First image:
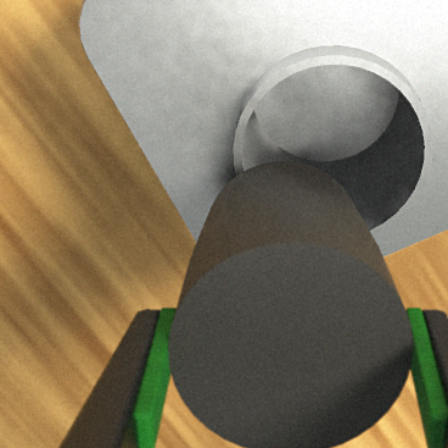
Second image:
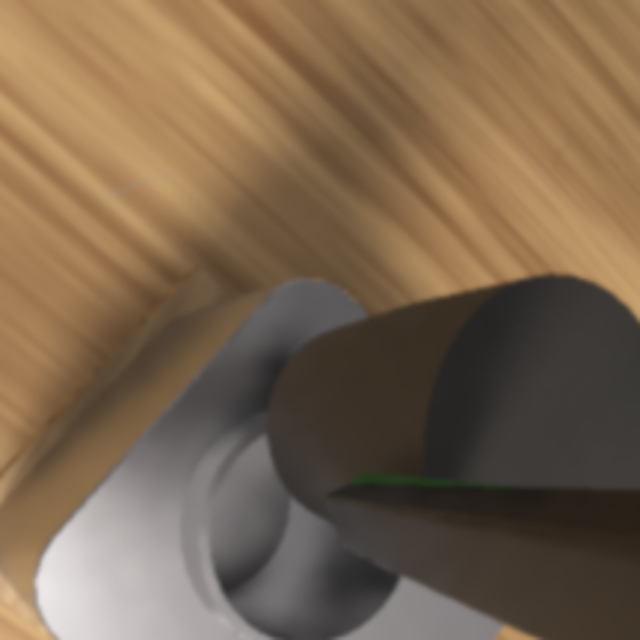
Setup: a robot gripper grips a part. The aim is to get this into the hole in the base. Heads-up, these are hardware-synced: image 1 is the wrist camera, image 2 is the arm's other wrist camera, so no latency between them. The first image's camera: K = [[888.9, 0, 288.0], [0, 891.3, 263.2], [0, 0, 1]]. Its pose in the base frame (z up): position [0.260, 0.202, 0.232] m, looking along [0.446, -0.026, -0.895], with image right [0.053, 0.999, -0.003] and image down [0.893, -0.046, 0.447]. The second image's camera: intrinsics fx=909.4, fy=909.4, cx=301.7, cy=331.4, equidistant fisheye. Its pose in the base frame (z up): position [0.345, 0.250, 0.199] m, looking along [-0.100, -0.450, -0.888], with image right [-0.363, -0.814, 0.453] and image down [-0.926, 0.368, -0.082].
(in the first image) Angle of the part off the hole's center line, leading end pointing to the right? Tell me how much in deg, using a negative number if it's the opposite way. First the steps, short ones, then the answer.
Leading end at (283, 234)
30 mm back along its center line: (289, 324)
If it were straight, that would be at (281, 329)
The difference has a component of 8.3 px to the right
At about 7.56 px/mm, that's 8.3 / 7.56 = 1.1 mm
Its back end leans asin(1.1 / 30) = 2° that way, so its leading end points to the left
Answer: -2

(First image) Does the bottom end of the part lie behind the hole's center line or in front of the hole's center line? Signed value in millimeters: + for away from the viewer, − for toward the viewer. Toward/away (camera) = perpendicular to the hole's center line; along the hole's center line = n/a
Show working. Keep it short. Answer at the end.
The first image: leading end at (283, 234), hole at (333, 155)
The second image: leading end at (358, 425), hole at (317, 533)
Let g be the gap along the axis, d the offset away from the first image's camera, and s the offset to the right in the first image
s ≈ -8.6 mm
In the first image it looks 11.6 mm out along the axis: 0.34 g + 0.94 d + 0.08 s = 11.6
In the second image it looks 1.9 mm out along the axis: 0.48 g - 0.56 d - 0.68 s = 1.9
Solving: g = 4.9 mm, d = 11.3 mm
Answer: 11.3

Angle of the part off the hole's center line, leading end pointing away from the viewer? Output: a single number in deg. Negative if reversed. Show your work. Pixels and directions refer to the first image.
If it were straight, the part would be seen about 25° from end-on
It's seen about 23° from end-on
Its back end leans 25 - 23 = 2° toward the viewer, so its leading end points away from the viewer
Answer: 2

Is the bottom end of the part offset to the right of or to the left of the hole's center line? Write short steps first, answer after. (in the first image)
Leading end at (283, 234), hole at (333, 155)
Gap along the axis ≈ 4.9 mm
Pushed straight in, it lands at (283, 222)
Its miss has a component of 52.5 px to the left
Scale that way ≈ 6.08 px/mm
Offset = 52.5 / 6.08 = 8.6 mm
Answer: left
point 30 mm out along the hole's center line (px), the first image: (342, 232)
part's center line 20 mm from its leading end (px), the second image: (451, 433)
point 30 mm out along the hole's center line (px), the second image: (457, 565)
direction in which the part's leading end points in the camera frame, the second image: [-0.43, 0.04, 0.90]
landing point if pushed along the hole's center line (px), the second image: (339, 424)
